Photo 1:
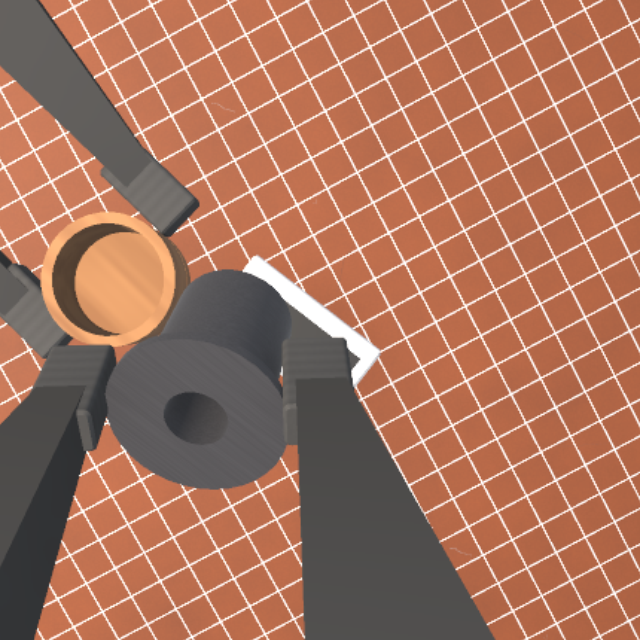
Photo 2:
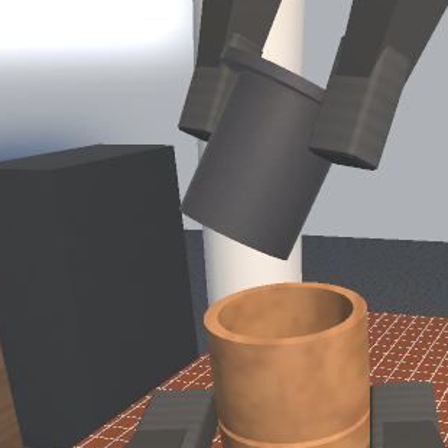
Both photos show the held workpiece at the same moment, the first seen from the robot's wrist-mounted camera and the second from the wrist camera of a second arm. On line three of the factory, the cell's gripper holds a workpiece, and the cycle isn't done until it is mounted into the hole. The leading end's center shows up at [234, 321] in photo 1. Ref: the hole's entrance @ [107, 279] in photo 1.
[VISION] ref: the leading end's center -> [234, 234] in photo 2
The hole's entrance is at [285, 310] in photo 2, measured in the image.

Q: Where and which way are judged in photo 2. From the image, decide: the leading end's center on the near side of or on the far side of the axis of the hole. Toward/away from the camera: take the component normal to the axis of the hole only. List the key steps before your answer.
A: Photo 2: leading end at [234, 234], hole at [285, 310]
Photo 1: leading end at [234, 321], hole at [107, 279]
Let g be the gap along the axis, d the offset away from photo 2's camera, and s the offset to the right in photo 2
s ≈ -7.3 mm
In photo 2 it looks 14.6 mm out along the axis: 0.93 g + 0.37 d + 0.01 s = 14.6
In photo 1 it looks -23.5 mm out along the axis: 0.24 g - 0.9 d + 0.38 s = -23.5
Solving: g = 6.0 mm, d = 24.6 mm
Answer: far side

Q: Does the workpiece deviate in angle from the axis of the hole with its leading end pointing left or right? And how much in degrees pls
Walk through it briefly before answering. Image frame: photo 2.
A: Leading end at [234, 234]
20 mm back along its center line: [279, 133]
If it were straight, that would be at [220, 121]
The difference has a component of 58.1 px right
At about 5.75 px/mm, that's 58.1 / 5.75 = 10.1 mm
Its tail end leans asin(10.1 / 20) = 30° that way, so its leading end points left
Answer: left, 30°

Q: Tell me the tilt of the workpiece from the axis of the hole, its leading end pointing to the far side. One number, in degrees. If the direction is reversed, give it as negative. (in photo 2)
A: -12

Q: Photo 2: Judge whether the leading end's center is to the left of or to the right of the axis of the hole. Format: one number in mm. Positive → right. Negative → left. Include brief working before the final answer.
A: Leading end at [234, 234], hole at [285, 310]
Gap along the axis ≈ 5.8 mm
Pushed straight in, it lands at [237, 265]
Its miss has a component of 42.6 px left
Scale that way ≈ 5.84 px/mm
Offset = 42.6 / 5.84 = 7.3 mm
Answer: -7.3
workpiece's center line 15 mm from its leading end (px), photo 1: [215, 368]
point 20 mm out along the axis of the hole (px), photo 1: [79, 273]
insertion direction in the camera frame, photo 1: [0.03, -0.01, 1.00]
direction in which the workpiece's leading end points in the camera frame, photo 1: [0.17, -0.53, 0.83]
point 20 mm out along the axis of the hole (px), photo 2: [274, 184]
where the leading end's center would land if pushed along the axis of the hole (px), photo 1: [236, 321]

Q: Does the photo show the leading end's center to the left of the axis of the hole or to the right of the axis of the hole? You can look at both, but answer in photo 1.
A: right

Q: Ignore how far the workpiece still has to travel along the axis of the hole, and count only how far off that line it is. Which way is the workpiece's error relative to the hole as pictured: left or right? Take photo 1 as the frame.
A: Right
